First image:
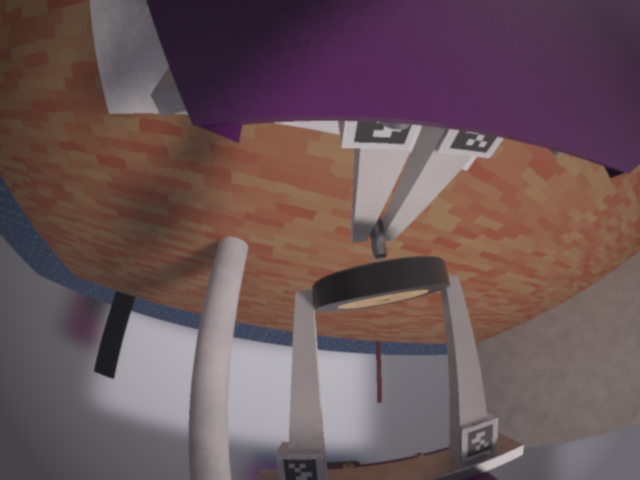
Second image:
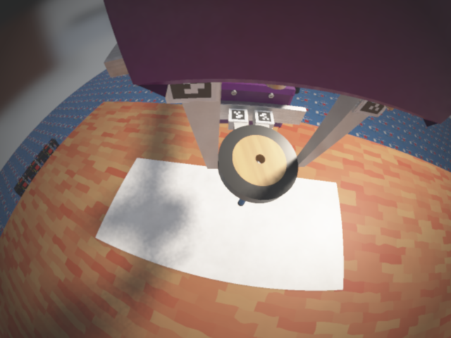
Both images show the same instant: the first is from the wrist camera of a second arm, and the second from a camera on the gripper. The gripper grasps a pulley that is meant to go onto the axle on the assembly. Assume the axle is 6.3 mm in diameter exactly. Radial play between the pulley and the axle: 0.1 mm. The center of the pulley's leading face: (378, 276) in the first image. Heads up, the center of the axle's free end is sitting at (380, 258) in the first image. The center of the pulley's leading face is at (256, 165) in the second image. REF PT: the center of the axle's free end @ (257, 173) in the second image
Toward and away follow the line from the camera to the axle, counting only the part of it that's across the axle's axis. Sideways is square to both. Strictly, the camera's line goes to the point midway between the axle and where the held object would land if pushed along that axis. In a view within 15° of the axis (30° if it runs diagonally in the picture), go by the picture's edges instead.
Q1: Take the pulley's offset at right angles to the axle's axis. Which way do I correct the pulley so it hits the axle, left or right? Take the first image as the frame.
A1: right
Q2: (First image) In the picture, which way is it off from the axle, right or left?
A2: left
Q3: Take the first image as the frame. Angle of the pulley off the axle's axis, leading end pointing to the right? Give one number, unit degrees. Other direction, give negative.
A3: -3
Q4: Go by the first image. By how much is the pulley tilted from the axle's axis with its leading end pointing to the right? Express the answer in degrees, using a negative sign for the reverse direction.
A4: -3
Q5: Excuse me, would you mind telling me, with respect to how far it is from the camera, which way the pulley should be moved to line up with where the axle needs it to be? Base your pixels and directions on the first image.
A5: Farther from the camera
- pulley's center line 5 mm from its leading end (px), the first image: (381, 288)
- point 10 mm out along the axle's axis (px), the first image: (383, 282)
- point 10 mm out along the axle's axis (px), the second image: (261, 168)
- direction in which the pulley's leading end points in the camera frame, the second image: [-0.10, 0.39, 0.91]
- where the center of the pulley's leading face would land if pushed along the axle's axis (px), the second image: (254, 169)
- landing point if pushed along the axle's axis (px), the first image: (376, 257)
